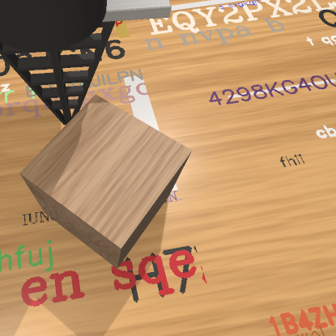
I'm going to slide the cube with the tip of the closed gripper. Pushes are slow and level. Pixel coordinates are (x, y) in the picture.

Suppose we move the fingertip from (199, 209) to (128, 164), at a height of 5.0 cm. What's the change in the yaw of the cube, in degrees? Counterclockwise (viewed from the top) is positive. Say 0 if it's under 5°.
18
